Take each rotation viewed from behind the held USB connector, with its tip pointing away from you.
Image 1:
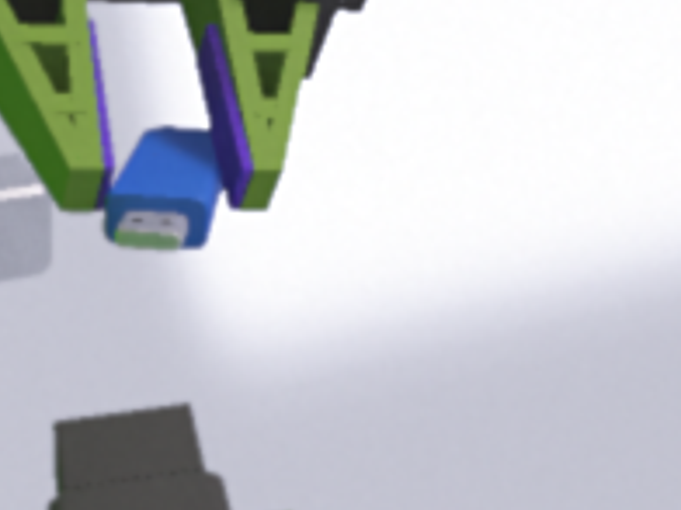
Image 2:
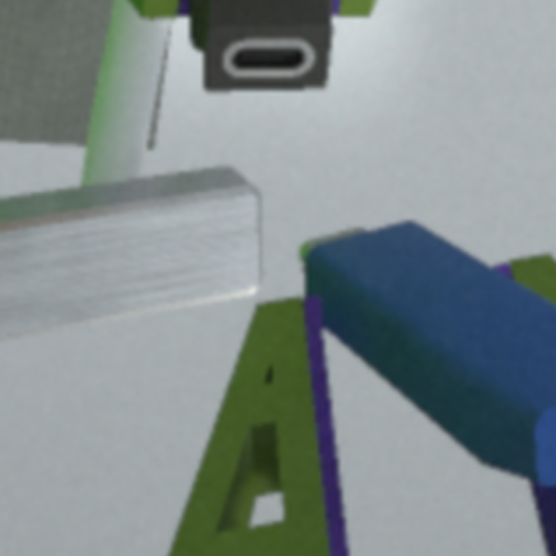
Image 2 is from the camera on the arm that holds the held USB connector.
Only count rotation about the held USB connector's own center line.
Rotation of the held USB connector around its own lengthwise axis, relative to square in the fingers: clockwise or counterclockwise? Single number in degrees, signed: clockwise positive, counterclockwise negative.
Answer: 3
